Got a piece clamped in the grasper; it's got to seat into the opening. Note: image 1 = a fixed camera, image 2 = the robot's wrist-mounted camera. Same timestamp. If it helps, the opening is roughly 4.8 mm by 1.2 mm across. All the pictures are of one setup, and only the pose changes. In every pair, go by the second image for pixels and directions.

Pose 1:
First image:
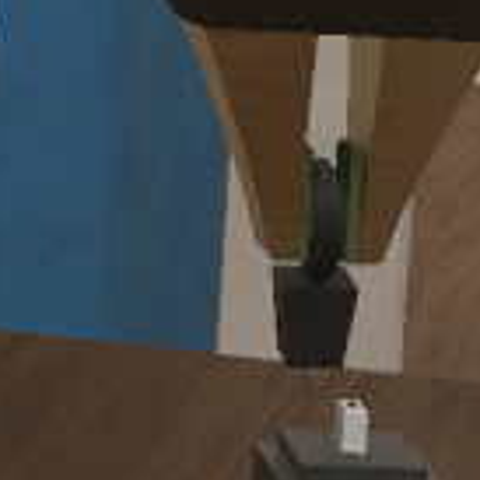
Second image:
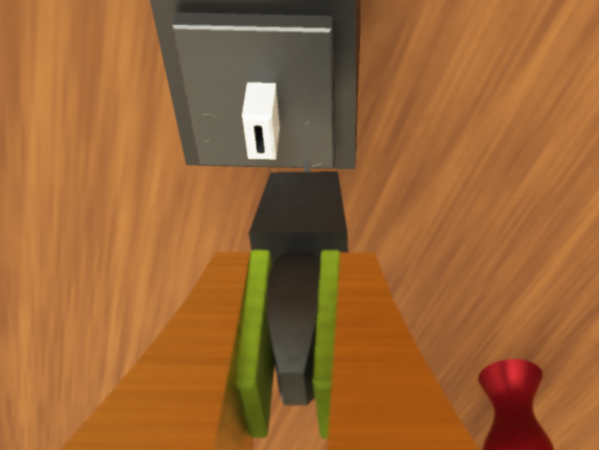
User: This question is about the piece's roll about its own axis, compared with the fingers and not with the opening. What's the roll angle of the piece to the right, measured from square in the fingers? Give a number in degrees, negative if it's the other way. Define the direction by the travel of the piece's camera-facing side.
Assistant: 0

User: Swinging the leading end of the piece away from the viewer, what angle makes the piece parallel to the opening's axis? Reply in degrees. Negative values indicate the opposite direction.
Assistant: -6

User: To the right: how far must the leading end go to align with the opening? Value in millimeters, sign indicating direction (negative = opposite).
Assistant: -7

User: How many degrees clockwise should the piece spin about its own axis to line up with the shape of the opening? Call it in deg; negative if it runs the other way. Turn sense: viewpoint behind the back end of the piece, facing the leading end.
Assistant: +2

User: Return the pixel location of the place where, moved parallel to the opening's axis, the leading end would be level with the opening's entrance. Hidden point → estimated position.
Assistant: [308, 170]

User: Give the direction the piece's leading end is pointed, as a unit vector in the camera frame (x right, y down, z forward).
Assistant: [0.00, -0.76, 0.65]

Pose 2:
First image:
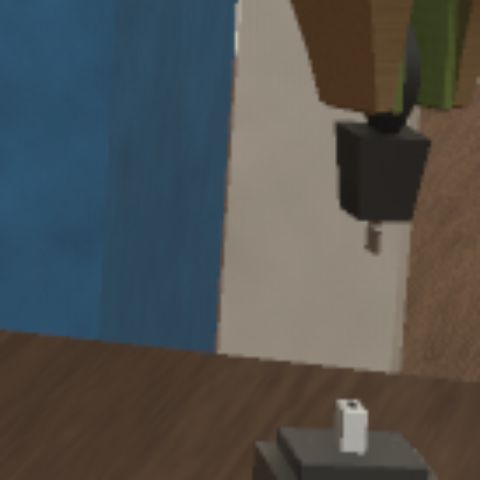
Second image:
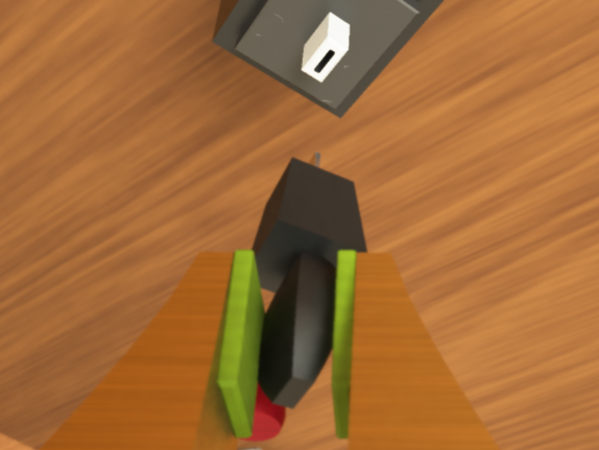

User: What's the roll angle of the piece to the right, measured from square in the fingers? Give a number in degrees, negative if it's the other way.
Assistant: +28

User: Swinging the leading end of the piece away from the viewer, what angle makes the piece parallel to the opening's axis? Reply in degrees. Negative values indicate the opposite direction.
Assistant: -1

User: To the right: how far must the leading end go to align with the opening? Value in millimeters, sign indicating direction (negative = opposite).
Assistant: +1

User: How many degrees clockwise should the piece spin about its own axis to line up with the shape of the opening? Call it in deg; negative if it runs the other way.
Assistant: +9

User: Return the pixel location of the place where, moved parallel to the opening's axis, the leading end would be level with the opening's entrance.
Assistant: [320, 54]

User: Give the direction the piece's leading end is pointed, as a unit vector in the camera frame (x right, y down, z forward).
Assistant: [0.01, -0.80, 0.61]

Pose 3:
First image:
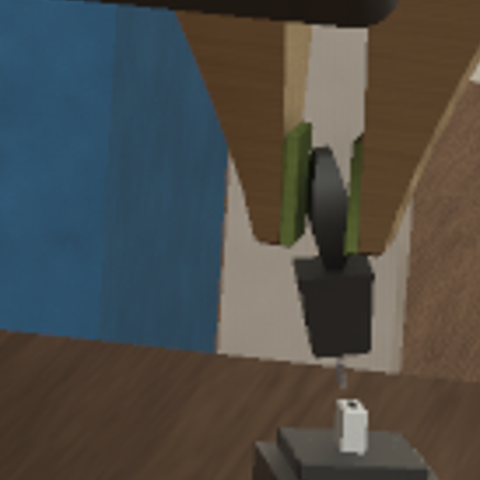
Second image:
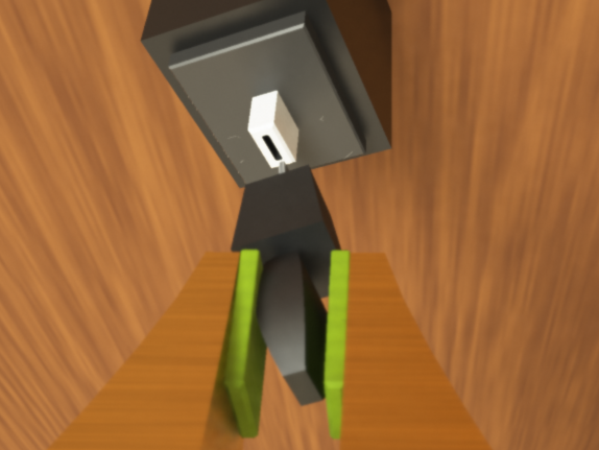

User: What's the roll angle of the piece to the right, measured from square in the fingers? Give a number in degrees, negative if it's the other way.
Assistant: -16

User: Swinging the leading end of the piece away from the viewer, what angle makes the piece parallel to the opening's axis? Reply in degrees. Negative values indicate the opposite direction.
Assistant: -8

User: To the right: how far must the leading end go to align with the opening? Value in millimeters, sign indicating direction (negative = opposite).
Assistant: -2

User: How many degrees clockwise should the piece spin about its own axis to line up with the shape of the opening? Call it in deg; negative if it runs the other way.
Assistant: -4

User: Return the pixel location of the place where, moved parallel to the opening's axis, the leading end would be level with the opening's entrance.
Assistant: [288, 158]

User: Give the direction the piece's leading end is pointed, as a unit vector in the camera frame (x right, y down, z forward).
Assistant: [-0.11, -0.75, 0.65]

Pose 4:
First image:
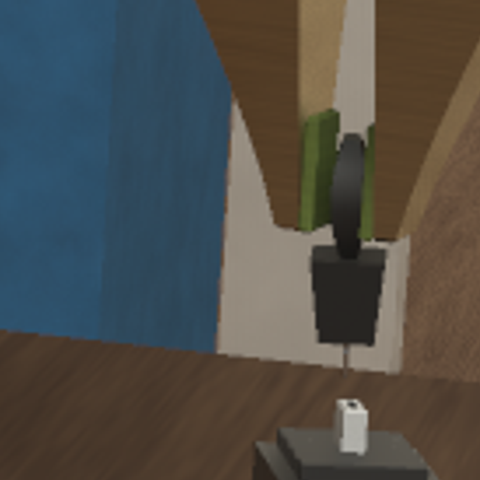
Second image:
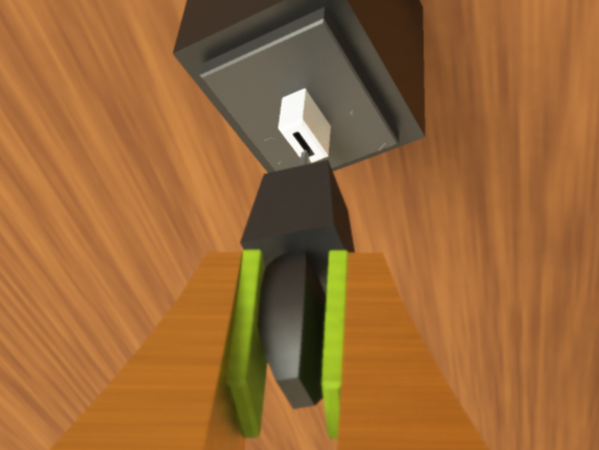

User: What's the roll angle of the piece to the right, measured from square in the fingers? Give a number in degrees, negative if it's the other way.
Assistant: -15

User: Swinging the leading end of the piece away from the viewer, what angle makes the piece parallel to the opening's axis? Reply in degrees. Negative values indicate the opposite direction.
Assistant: -2

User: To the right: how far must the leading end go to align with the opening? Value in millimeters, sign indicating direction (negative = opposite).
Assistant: -1

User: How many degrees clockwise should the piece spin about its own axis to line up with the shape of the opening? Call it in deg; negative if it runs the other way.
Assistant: -12

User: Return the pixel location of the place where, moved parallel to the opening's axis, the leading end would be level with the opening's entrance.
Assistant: [311, 138]

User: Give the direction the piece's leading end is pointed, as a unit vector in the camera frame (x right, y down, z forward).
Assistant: [0.00, -0.80, 0.60]

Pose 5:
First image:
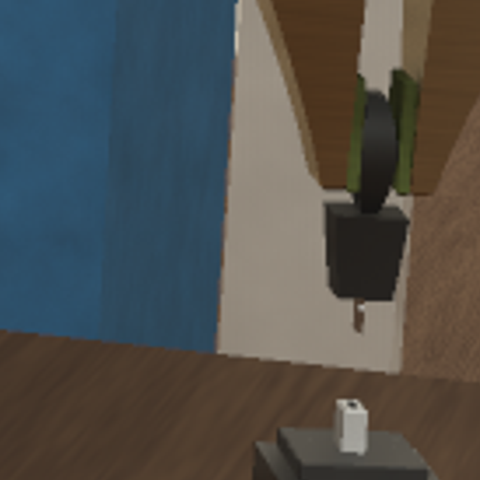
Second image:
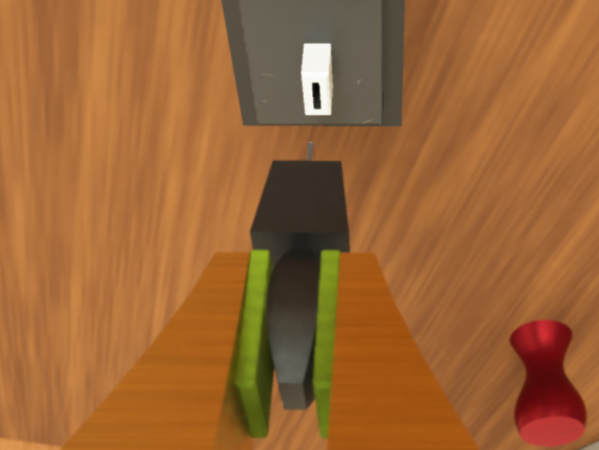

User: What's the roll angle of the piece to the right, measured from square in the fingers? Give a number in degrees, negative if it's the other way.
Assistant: 0

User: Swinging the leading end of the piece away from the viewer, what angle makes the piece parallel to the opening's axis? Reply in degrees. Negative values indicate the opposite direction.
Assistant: 0

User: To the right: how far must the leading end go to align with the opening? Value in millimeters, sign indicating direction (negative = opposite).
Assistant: 0

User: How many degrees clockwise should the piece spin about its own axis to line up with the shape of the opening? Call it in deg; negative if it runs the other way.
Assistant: 0

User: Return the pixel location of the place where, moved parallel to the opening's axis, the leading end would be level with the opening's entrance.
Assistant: [316, 96]

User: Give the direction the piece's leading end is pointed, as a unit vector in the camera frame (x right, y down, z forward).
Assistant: [0.02, -0.83, 0.56]
